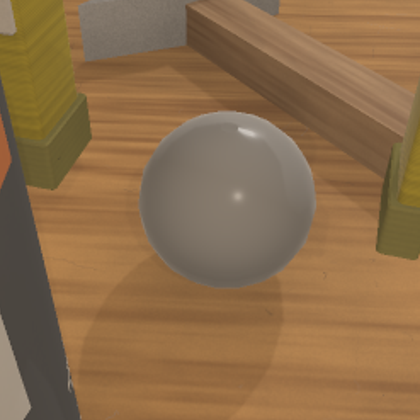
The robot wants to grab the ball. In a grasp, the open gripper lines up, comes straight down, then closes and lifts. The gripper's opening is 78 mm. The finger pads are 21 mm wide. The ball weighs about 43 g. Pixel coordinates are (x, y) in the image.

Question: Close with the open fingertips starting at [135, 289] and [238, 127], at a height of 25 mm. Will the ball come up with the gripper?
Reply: Yes.
